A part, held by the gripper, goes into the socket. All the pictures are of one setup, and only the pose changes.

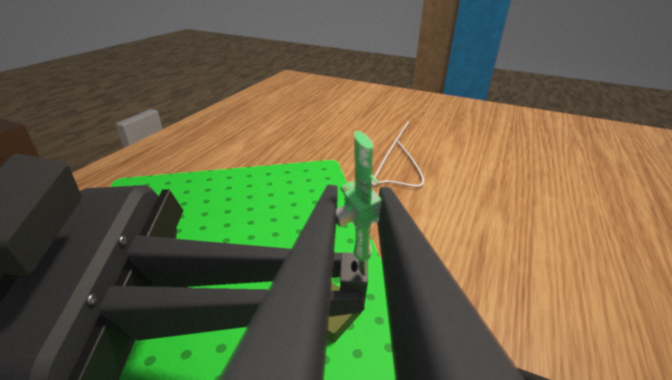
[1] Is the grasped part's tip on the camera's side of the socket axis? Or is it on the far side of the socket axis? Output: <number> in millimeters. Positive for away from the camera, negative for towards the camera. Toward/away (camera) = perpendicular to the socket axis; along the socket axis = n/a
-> -4
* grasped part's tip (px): (362, 271)
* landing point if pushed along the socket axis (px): (362, 274)
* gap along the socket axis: 3 mm

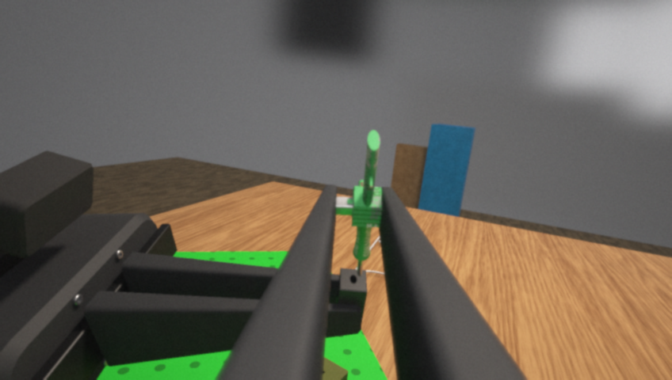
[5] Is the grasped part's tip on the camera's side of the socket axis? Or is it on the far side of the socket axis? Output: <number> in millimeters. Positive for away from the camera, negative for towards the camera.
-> -6
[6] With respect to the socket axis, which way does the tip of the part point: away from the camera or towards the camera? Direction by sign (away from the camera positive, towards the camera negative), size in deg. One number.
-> +21
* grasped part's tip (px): (359, 271)
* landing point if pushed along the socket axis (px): (356, 287)
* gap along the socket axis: 10 mm

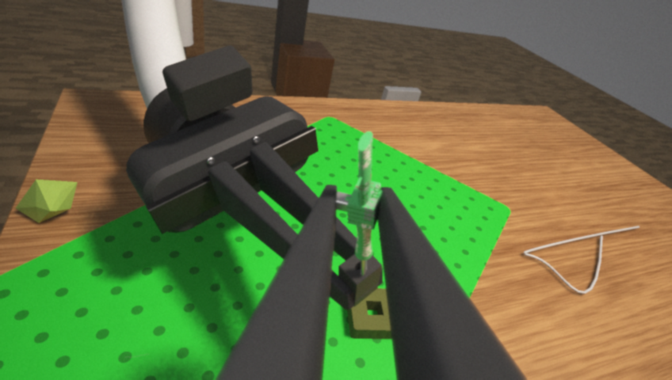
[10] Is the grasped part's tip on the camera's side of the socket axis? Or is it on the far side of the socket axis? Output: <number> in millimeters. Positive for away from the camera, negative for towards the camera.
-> -4
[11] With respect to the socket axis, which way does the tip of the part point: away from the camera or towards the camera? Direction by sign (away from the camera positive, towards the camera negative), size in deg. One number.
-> +1
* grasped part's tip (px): (363, 270)
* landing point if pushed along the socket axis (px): (363, 272)
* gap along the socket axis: 2 mm

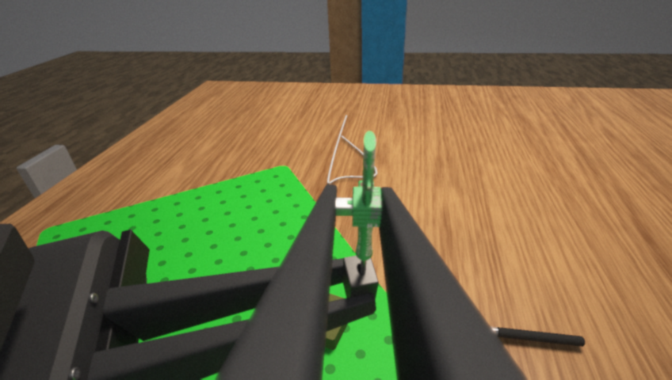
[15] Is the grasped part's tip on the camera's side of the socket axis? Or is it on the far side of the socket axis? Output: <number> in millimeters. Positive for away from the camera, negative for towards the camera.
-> -1
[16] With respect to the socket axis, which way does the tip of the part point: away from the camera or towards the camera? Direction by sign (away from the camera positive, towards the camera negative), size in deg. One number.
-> +1
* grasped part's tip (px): (363, 270)
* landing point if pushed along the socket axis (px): (363, 271)
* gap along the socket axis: 0 mm

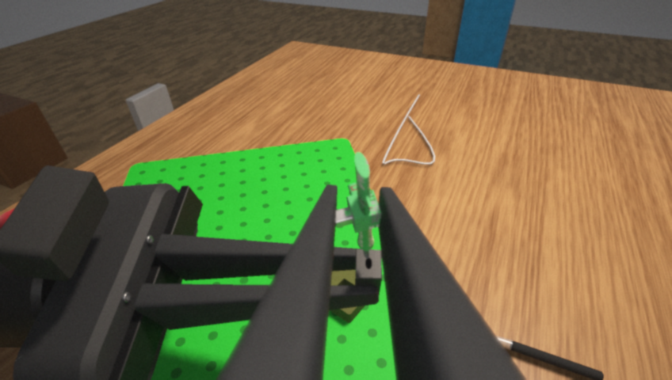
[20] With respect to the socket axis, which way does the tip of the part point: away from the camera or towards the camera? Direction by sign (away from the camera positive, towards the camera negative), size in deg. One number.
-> +8
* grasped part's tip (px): (366, 253)
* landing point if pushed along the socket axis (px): (365, 263)
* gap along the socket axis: 10 mm

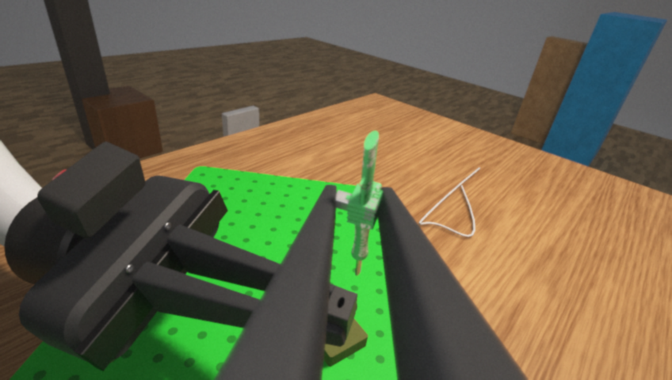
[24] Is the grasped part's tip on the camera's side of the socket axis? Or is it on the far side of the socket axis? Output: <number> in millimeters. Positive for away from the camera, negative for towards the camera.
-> +2
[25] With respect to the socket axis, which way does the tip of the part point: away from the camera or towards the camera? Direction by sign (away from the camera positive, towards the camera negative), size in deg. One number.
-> +2
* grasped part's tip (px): (358, 271)
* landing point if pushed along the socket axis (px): (355, 299)
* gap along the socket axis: 27 mm

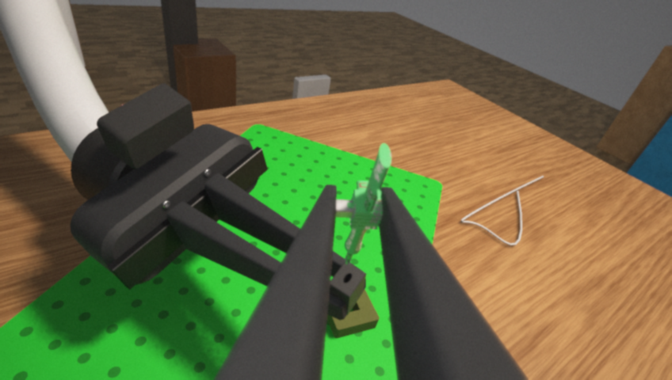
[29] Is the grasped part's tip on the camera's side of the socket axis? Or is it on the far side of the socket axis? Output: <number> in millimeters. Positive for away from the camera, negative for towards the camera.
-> -1
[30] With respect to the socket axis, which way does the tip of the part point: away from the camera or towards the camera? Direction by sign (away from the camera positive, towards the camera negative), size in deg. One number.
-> +6
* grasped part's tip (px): (347, 260)
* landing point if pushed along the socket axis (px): (345, 279)
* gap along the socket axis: 19 mm

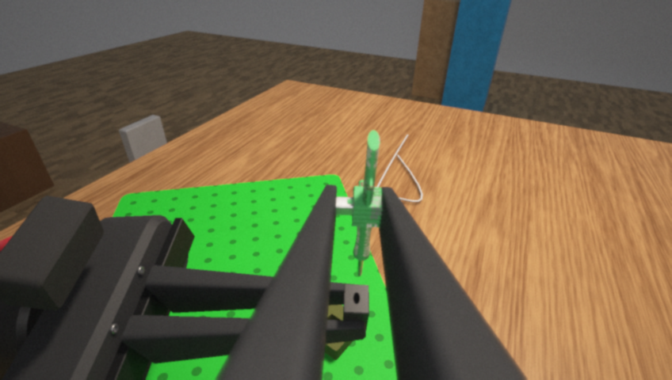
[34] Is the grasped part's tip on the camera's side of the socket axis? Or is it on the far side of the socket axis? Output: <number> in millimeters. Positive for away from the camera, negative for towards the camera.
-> 0
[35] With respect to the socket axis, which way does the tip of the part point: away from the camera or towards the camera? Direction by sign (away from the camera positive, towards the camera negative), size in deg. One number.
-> 0
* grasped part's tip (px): (359, 271)
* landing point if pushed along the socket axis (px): (356, 298)
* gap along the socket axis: 27 mm
